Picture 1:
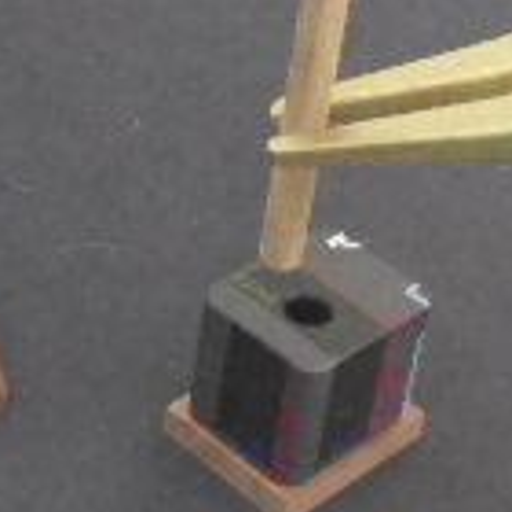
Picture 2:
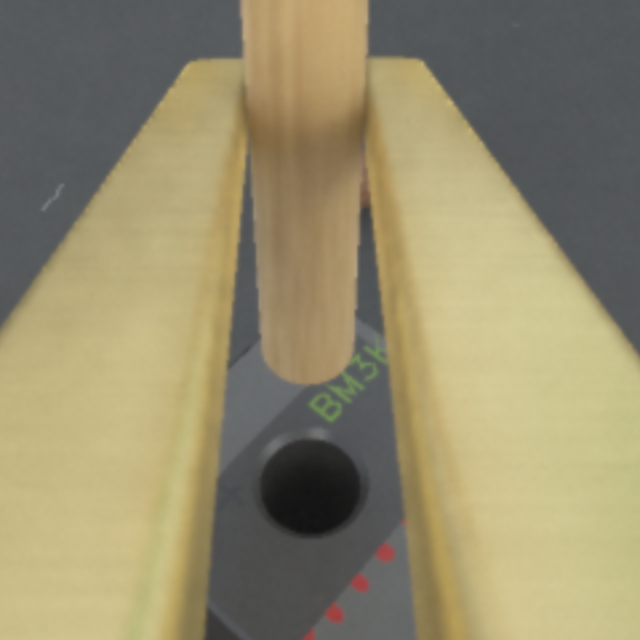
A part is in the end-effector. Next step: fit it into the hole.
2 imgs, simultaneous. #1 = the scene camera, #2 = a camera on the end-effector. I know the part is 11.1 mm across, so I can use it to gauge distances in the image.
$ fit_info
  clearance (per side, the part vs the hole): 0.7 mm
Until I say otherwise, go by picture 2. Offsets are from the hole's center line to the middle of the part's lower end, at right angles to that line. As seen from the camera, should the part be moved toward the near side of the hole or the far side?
near
